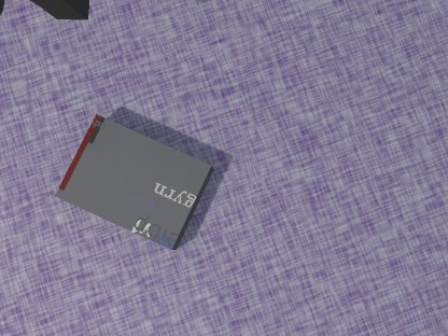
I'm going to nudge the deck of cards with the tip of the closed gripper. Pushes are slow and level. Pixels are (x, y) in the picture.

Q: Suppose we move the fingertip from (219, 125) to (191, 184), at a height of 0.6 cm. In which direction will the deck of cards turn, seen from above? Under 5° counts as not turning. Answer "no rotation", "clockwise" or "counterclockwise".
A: clockwise

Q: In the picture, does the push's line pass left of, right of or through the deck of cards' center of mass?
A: Right of it

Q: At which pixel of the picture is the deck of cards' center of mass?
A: (136, 182)

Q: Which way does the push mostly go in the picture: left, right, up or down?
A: down
